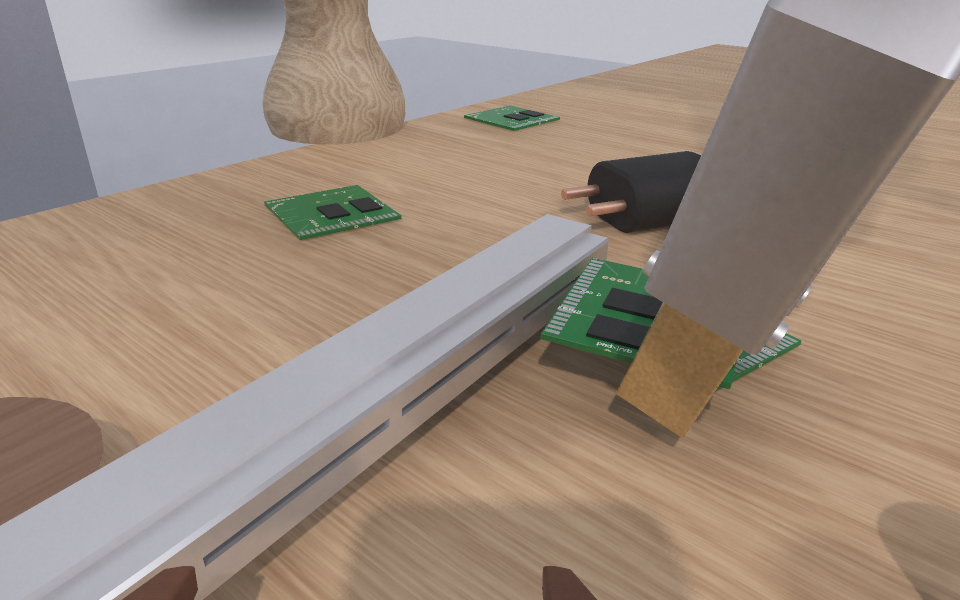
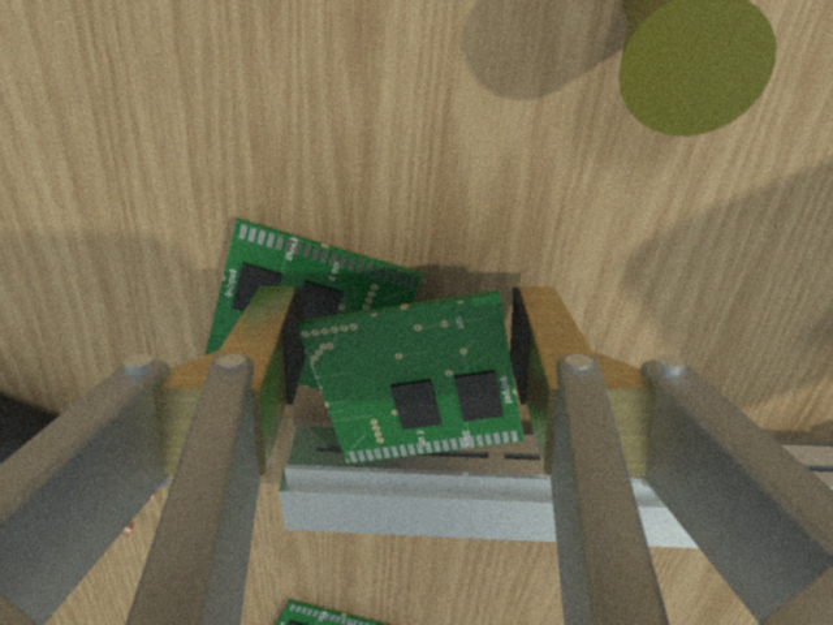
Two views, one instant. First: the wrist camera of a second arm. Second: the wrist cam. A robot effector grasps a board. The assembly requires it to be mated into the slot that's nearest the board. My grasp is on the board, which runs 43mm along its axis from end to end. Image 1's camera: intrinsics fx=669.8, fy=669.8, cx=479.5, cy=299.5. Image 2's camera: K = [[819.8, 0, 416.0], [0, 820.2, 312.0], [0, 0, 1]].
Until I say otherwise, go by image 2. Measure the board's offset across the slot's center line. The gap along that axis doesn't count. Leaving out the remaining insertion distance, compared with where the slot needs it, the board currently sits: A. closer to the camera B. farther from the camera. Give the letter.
A
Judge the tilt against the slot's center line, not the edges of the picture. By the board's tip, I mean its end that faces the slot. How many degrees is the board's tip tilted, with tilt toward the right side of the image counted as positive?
11°
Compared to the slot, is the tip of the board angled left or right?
Right.
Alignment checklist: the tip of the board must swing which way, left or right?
left
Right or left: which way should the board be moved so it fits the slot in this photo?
left
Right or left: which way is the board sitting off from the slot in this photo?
right
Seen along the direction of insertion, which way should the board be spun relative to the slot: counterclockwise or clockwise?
It should be spun clockwise.
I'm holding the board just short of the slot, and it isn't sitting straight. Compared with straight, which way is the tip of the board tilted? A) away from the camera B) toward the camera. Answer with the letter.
B
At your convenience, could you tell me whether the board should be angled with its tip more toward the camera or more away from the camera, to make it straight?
Away
